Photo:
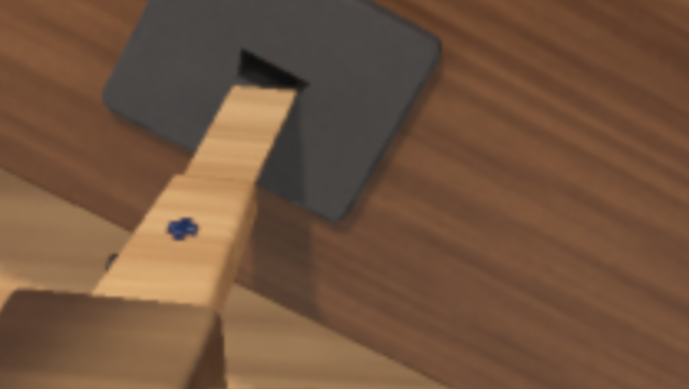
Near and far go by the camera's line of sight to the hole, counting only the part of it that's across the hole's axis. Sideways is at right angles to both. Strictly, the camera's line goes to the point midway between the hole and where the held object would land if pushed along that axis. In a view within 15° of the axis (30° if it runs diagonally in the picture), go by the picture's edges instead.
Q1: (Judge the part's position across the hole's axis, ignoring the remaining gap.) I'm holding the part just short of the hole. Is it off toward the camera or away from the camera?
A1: It's off away from the camera.

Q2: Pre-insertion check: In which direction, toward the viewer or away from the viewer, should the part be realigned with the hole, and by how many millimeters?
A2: Toward the viewer, 1.1 mm

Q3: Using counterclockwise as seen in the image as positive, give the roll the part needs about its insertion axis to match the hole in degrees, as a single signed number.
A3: -26.7

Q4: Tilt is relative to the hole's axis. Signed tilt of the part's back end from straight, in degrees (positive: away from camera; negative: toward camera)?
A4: +10.9°
